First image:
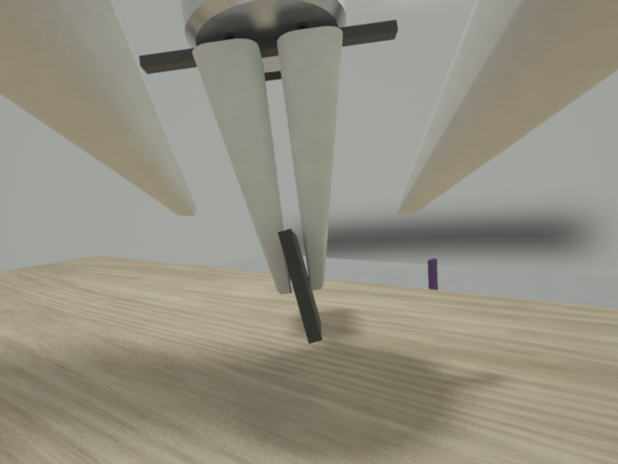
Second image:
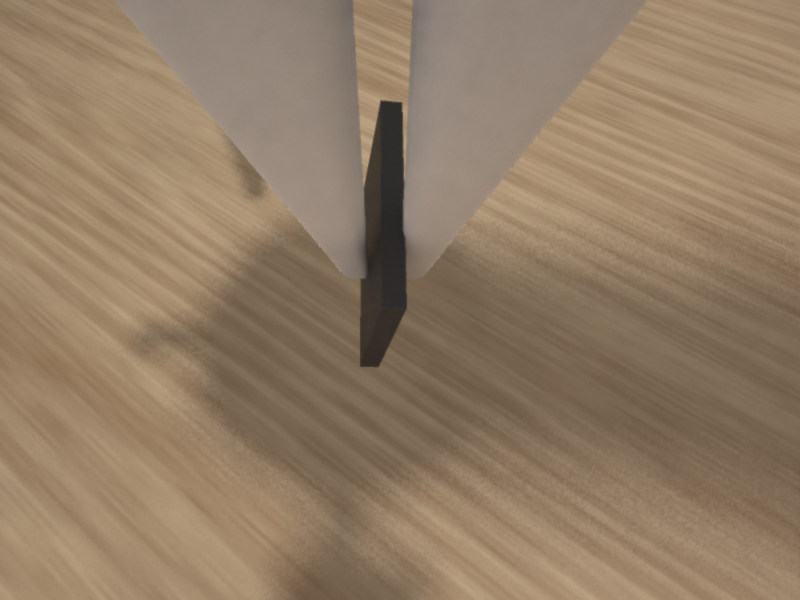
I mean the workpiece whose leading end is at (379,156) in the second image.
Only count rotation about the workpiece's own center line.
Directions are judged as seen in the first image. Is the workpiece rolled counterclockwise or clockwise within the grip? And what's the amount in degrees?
counterclockwise, 8.2 degrees
